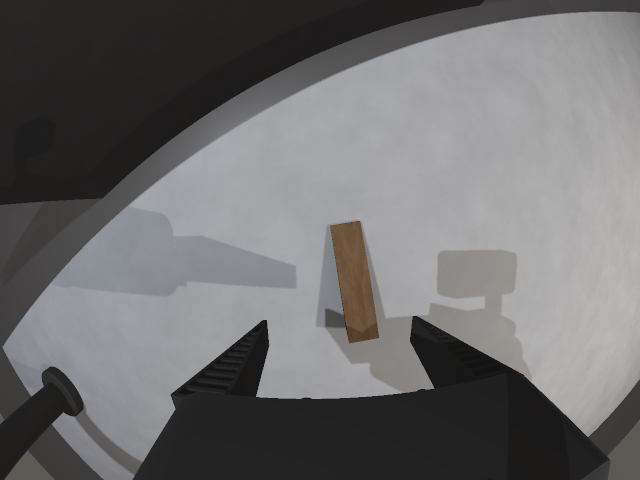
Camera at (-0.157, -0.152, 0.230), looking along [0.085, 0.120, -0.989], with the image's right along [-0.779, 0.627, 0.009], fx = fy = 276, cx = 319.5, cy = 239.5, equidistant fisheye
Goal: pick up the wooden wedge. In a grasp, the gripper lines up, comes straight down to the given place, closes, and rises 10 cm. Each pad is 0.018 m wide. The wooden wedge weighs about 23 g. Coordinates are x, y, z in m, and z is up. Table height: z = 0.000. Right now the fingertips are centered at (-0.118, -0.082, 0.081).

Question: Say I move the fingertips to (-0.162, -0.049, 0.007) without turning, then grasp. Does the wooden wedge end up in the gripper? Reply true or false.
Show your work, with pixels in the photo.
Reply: Open fingertips: (346, 291) and (441, 286)
Their height above the table: 0.007 m
Way in: a finger hits the wooden wedge at (348, 306).
Answer: false

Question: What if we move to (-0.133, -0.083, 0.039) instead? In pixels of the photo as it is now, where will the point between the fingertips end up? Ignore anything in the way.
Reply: (351, 293)

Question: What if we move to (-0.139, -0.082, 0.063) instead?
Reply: (364, 302)

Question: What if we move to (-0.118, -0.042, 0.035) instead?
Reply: (366, 339)

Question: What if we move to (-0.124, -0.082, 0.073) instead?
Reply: (346, 322)

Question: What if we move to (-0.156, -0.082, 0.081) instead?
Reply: (391, 295)

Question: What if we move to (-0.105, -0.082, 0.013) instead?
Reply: (321, 304)

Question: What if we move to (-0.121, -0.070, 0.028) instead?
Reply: (347, 310)

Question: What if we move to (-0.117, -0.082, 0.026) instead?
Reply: (334, 301)
